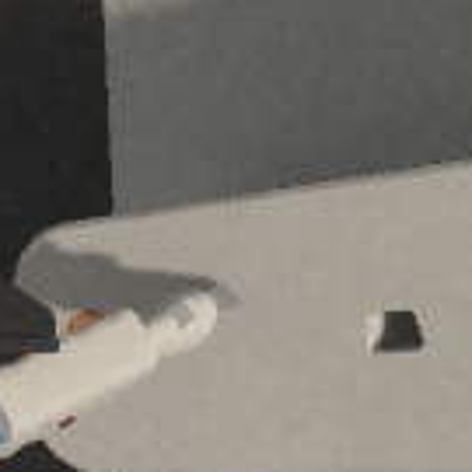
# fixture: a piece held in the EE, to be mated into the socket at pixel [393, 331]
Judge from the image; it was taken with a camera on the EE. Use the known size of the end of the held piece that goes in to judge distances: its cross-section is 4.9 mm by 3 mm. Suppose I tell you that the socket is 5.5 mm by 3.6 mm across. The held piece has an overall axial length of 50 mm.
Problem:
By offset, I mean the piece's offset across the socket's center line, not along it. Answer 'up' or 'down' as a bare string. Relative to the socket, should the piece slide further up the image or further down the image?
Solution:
down
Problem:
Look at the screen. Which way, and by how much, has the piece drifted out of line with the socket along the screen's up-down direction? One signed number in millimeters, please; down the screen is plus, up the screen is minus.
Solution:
-6.3 mm
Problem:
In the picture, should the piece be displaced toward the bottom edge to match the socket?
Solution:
Yes
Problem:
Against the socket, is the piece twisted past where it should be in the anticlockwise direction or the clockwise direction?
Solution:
anticlockwise
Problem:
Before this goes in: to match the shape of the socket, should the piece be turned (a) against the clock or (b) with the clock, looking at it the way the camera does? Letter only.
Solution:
b
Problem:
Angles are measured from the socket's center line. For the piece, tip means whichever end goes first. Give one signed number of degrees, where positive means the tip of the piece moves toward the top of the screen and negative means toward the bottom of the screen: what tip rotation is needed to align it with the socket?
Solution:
-9
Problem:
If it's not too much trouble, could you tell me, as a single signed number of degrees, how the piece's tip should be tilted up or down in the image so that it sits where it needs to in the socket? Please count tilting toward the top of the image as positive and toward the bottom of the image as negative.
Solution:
-9°
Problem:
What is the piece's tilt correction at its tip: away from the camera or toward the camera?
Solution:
The tip needs 5° away from the camera.
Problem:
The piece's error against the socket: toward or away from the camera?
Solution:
Away
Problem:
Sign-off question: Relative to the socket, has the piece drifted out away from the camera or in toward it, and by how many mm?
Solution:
Out away from the camera, 16.5 mm
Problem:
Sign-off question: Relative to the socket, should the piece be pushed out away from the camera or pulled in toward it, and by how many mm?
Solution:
In toward the camera, 16.5 mm
